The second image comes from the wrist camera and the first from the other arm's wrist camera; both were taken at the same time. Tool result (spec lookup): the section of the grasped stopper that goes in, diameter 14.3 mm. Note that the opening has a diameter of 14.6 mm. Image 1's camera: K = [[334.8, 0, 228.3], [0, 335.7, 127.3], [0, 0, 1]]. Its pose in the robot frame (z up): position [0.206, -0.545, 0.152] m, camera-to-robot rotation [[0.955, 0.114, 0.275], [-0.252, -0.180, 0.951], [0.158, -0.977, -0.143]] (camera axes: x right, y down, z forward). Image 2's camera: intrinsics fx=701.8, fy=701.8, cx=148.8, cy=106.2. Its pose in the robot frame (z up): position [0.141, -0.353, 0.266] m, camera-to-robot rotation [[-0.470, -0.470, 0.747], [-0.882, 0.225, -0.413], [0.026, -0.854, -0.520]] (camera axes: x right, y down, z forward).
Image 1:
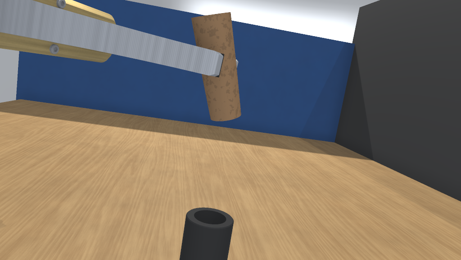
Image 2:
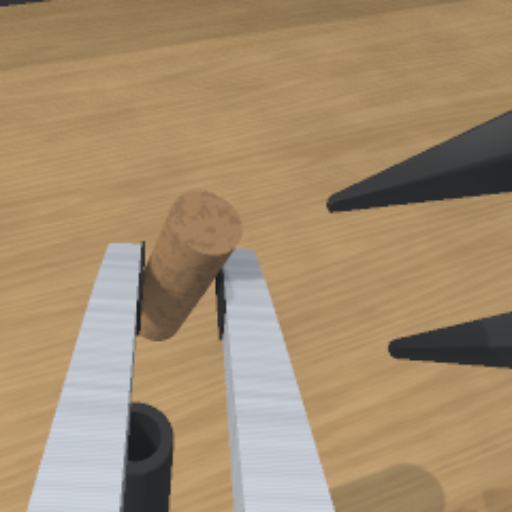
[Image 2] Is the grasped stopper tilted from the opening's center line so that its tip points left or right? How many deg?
left, 13°
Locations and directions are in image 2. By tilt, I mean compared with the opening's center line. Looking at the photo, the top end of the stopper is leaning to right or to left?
right
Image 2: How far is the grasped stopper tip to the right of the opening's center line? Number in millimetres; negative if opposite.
+4.1
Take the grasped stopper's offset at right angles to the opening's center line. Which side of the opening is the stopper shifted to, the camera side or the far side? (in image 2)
The far side, 0.9 mm.
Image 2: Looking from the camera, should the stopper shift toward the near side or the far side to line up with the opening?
Near side
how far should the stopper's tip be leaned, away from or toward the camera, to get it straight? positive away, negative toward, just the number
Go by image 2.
-14°
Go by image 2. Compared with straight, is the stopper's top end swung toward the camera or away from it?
The top end is swung toward the camera.
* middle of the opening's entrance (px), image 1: (210, 216)
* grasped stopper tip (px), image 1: (225, 116)
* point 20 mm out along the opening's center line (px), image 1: (217, 173)
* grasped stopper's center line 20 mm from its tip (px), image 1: (218, 68)
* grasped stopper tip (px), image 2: (154, 315)
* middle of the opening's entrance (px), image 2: (134, 436)
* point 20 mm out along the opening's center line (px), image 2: (135, 388)
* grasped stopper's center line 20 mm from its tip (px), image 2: (178, 273)
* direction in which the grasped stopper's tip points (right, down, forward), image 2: [-0.25, 0.67, 0.70]
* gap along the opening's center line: 46.1 mm
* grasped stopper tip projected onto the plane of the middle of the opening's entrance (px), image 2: (149, 433)
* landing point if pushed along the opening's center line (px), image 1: (209, 220)
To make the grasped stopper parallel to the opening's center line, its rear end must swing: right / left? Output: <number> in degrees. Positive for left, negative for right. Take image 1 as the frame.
-17
